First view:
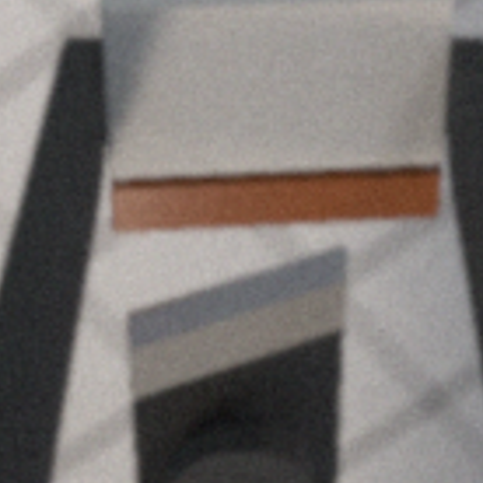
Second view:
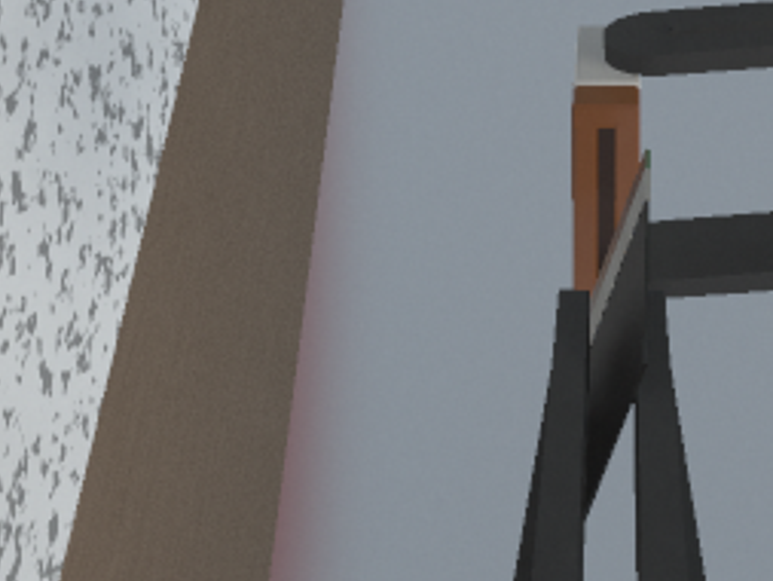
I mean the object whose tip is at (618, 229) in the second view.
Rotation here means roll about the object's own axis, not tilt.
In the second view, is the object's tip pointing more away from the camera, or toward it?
away
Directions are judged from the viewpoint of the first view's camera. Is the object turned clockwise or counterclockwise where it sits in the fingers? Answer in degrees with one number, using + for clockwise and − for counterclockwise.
-17
